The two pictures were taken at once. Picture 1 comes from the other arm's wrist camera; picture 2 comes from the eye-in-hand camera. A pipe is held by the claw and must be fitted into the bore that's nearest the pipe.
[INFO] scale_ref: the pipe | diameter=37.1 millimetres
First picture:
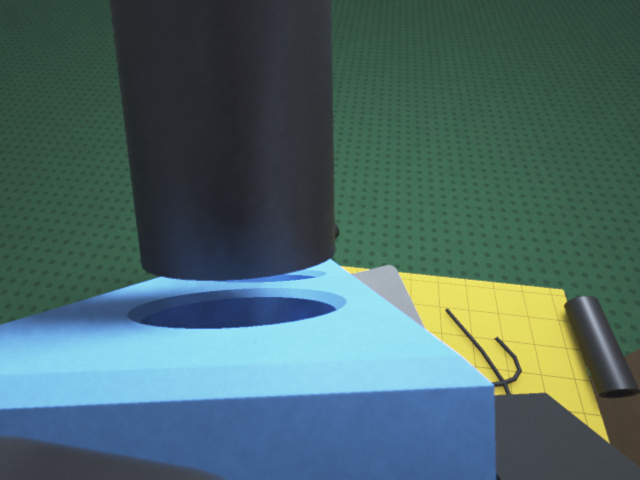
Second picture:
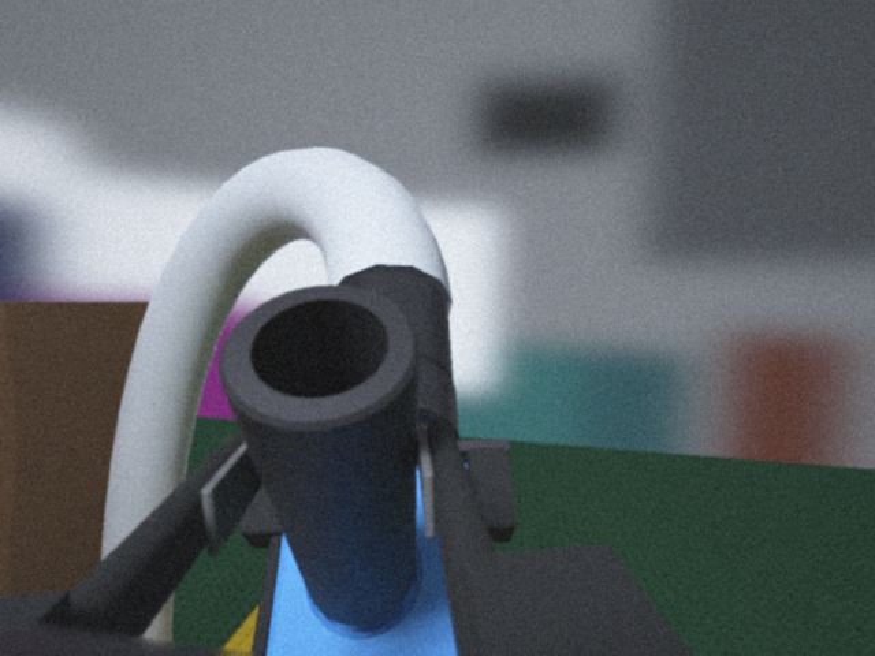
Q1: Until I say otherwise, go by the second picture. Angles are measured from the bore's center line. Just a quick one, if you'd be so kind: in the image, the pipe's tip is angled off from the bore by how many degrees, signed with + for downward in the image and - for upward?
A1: +10°

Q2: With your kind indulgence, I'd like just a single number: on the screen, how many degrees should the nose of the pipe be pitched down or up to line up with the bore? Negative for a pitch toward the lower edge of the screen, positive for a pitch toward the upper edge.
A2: +10°

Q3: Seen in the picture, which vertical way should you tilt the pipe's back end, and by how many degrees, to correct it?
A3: Down, 10°
